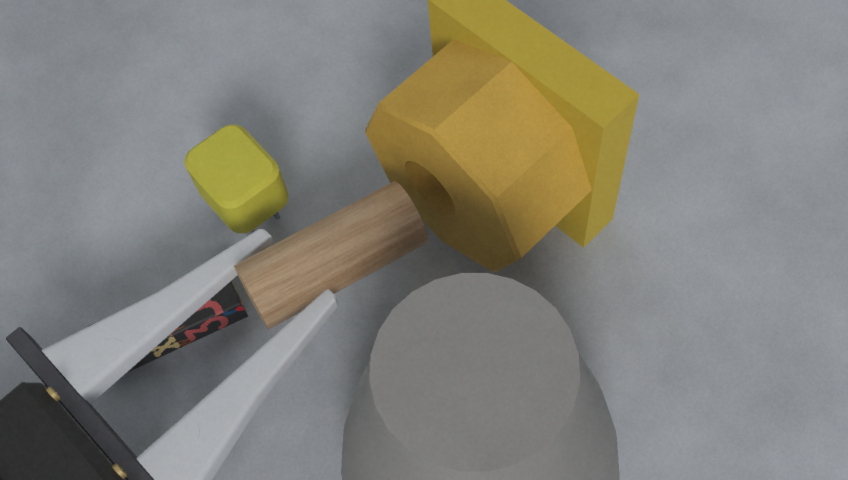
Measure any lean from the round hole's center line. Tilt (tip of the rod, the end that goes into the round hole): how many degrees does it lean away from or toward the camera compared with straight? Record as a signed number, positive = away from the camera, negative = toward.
-4.8°

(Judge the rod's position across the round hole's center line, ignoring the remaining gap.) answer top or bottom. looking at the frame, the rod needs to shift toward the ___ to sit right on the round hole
top

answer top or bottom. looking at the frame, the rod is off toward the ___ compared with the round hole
bottom

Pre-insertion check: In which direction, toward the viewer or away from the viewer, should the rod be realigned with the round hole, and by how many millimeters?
Toward the viewer, 3.9 mm

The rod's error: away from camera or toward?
Away from the camera.

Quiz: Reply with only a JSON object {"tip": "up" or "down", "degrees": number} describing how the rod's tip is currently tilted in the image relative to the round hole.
{"tip": "down", "degrees": 13.5}
